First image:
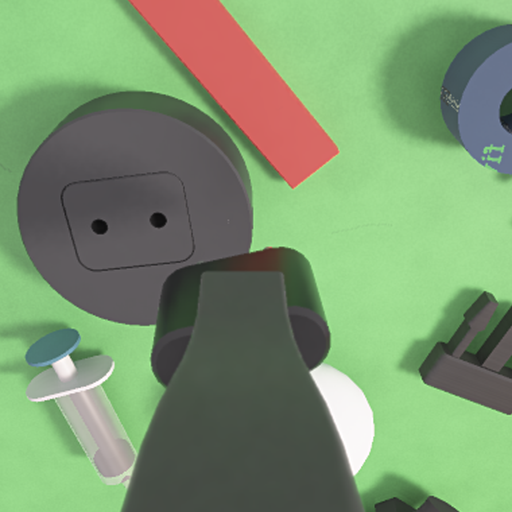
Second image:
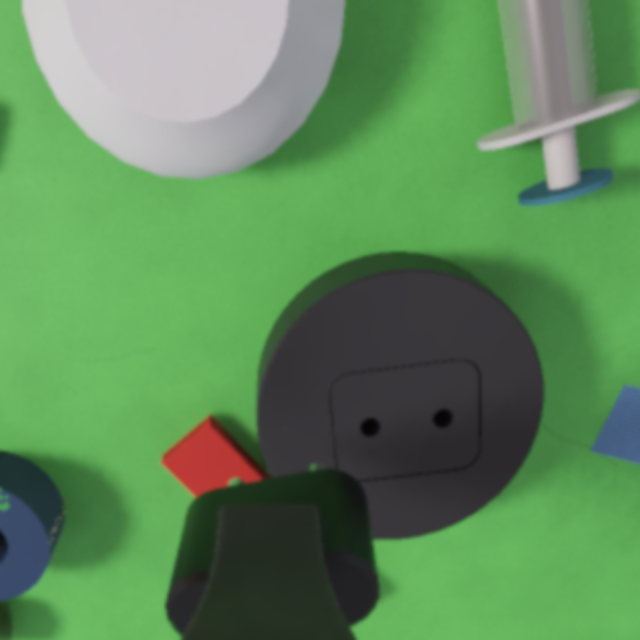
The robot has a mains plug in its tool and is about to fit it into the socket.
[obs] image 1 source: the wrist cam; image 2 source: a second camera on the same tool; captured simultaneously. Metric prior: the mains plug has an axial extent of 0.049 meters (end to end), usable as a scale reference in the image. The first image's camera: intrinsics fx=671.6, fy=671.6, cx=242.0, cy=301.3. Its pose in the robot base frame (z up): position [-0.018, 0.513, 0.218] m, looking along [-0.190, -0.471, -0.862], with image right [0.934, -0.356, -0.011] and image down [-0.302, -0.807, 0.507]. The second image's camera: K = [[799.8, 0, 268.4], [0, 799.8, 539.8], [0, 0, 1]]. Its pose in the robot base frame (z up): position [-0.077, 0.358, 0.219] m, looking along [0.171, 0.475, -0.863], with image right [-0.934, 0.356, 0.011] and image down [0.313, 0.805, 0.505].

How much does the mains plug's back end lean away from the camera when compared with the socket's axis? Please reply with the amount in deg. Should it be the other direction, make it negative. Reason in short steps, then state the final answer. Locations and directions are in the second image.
If it were straight, the mains plug would be seen about 26° from end-on
It's seen about 28° from end-on
Its back end leans 28 - 26 = 2° away from the camera, so its tip points towards the camera
Answer: 2
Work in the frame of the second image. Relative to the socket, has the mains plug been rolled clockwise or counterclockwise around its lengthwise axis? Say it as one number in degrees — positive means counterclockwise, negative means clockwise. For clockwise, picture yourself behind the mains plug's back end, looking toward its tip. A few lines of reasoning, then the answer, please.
Across its tip, its midline runs from [228, 486] to [326, 468]
Matched to the socket, that would run from [227, 482] to [327, 472]
So it's rolled about 5° counterclockwise
Answer: 5
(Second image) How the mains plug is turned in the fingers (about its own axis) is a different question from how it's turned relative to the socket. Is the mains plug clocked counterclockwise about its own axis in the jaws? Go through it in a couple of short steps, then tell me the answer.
Across its tip, its midline runs from [228, 486] to [326, 468]
Square in the fingers, that would run from [227, 477] to [327, 478]
So it's rolled about 13° counterclockwise
Answer: Yes
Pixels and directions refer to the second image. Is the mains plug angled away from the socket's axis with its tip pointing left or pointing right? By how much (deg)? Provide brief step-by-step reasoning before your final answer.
Tip at [277, 477]
10 mm back along its center line: [276, 498]
If it were straight, that would be at [278, 497]
The difference has a component of 2.3 px left
At about 4.5 px/mm, that's 2.3 / 4.5 = 0.5 mm
Its back end leans asin(0.5 / 10) = 3° that way, so its tip points right
Answer: Right, 3°
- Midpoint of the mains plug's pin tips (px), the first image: [235, 260]
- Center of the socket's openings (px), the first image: [128, 223]
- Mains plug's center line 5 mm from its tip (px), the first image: [236, 267]
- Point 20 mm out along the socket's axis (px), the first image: [118, 251]
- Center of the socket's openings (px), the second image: [406, 422]
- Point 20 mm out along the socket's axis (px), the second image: [419, 454]
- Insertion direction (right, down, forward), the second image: [-0.01, -0.50, 0.86]
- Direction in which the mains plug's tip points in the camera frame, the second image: [0.03, -0.54, 0.84]
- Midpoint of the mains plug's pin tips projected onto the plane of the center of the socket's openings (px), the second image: [274, 430]
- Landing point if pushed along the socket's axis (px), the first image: [237, 218]
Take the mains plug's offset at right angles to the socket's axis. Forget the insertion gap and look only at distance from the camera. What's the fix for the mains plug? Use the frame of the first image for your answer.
Move it away from the camera.
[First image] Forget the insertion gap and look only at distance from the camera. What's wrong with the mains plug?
Too close to the camera.
